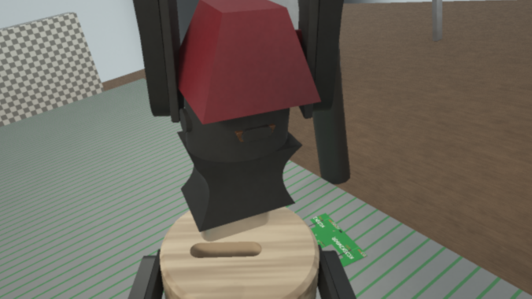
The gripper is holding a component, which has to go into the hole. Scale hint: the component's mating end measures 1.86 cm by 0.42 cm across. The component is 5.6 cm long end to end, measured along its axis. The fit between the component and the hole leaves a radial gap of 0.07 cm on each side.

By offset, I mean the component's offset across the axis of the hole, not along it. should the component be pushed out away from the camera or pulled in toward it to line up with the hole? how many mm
pushed out away from the camera, 5 mm

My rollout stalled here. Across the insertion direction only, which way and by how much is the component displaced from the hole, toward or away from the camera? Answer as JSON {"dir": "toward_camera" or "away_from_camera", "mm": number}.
{"dir": "toward_camera", "mm": 5}

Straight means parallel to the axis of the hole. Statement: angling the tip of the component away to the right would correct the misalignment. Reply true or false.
true

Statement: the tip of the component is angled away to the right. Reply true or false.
false

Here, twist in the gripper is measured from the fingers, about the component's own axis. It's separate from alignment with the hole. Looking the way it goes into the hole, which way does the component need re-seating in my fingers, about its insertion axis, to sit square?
Clockwise

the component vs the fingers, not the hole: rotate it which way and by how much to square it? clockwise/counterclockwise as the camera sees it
clockwise, 22°

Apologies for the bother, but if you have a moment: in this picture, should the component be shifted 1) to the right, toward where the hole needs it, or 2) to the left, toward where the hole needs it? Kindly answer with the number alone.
2

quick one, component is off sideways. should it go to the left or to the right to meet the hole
to the left

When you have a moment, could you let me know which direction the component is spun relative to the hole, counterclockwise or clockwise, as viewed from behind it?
Counterclockwise

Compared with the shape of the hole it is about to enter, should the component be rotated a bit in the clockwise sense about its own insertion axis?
Yes

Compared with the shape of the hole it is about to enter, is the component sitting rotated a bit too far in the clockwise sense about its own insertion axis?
No

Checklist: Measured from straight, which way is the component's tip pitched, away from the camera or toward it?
The tip is pitched 5° away from the camera.

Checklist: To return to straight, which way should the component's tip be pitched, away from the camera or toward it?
The tip should be pitched 5° toward the camera.

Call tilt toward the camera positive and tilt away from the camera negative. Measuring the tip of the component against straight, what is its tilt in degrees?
-5°
